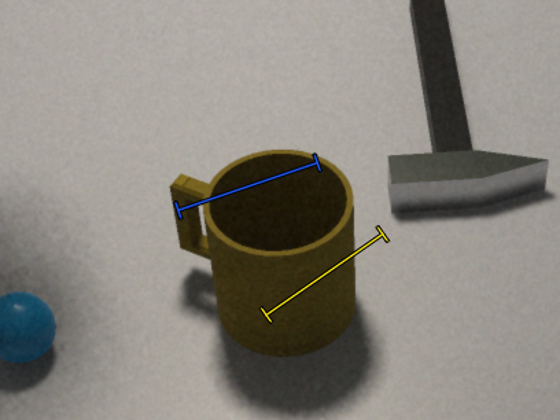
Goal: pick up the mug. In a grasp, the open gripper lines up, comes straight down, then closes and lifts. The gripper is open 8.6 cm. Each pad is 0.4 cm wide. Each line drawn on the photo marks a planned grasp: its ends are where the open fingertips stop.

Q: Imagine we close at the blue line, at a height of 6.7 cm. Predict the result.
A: It's held firmly, and lifts cleanly.
